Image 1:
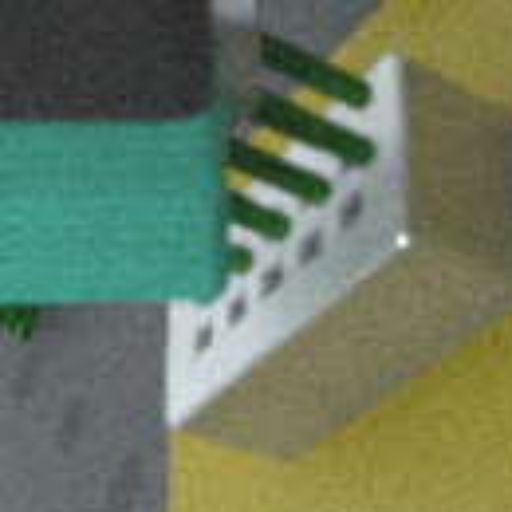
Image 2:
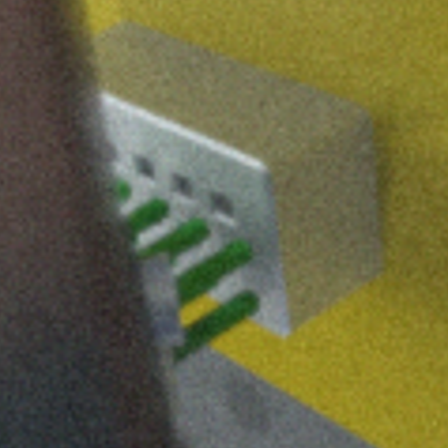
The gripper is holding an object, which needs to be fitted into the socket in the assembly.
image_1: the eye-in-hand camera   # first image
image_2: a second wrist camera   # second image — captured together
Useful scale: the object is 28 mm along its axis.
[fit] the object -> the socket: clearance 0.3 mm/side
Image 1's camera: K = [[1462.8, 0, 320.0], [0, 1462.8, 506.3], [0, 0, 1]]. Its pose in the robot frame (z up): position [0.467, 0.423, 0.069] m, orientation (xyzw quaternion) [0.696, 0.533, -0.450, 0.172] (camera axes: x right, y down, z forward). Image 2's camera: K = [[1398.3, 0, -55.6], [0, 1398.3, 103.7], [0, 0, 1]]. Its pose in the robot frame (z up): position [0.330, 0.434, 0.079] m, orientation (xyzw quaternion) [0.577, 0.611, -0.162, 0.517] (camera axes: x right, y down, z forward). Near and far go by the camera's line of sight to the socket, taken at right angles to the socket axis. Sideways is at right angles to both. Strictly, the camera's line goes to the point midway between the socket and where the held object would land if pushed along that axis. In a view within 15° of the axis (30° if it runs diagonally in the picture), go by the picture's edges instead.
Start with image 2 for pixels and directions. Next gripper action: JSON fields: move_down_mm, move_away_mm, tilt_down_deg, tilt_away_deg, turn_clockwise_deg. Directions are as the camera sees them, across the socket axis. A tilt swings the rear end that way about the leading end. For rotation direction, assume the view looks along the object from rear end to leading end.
{"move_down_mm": -3.8, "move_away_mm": 4.4, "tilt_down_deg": 0, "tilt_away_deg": 0, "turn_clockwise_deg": 0}
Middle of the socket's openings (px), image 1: (271, 250)
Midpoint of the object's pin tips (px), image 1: (285, 202)
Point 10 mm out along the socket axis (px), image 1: (162, 206)
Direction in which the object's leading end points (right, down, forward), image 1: [0.81, 0.24, 0.54]
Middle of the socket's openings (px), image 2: (147, 193)
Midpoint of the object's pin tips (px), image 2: (167, 230)
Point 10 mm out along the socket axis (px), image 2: (62, 241)
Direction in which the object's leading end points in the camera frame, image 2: [0.82, -0.40, 0.41]
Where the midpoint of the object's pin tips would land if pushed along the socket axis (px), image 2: (190, 217)
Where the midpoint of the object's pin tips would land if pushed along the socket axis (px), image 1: (315, 215)
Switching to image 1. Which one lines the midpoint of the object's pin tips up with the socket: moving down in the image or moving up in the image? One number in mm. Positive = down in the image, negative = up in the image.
+4
